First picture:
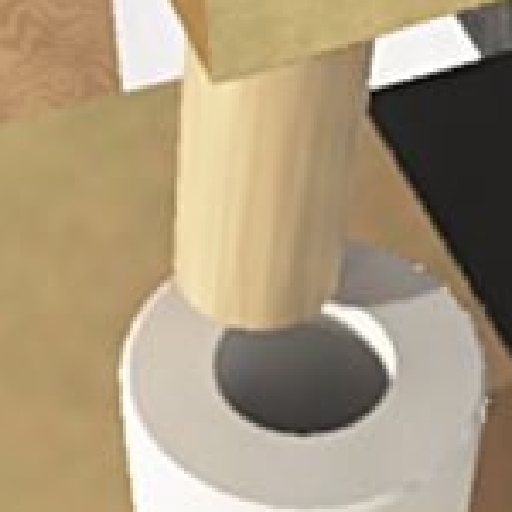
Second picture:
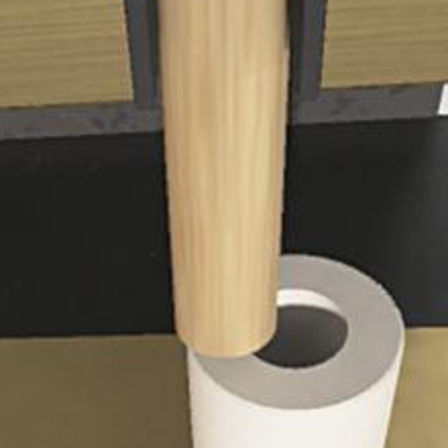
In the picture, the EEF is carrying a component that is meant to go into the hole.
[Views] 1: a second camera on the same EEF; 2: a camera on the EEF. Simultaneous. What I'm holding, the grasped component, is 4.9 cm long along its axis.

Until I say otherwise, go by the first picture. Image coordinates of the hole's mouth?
[302, 363]
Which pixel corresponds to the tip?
[255, 281]
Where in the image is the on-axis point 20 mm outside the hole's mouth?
[308, 131]
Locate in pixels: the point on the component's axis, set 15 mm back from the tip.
[273, 107]
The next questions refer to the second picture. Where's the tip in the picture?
[225, 331]
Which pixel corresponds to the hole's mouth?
[293, 328]
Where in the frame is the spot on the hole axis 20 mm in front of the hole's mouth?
[303, 182]
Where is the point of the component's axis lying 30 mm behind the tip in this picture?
[224, 77]
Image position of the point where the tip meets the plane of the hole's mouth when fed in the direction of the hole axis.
[225, 334]
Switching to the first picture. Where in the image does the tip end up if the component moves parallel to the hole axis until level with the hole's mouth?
[255, 286]
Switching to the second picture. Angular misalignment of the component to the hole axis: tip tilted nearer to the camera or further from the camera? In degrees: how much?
Nearer, 4.6°
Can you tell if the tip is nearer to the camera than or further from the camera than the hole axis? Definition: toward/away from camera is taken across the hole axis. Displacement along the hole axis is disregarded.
Nearer
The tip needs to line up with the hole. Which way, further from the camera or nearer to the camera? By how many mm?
Further, 0.9 mm
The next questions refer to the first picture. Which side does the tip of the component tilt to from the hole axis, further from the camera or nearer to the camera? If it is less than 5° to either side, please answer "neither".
neither
